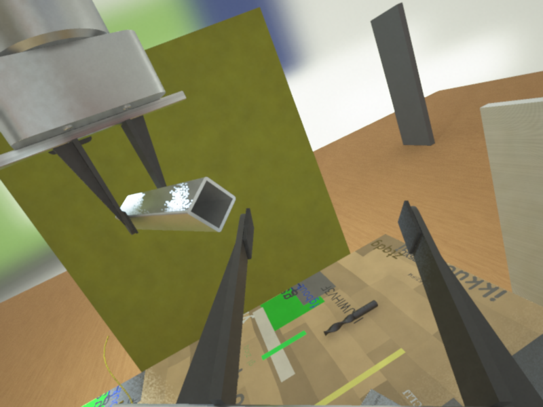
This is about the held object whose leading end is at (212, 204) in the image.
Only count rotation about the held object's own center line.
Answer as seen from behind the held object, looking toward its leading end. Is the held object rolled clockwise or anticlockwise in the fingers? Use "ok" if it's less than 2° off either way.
Clockwise
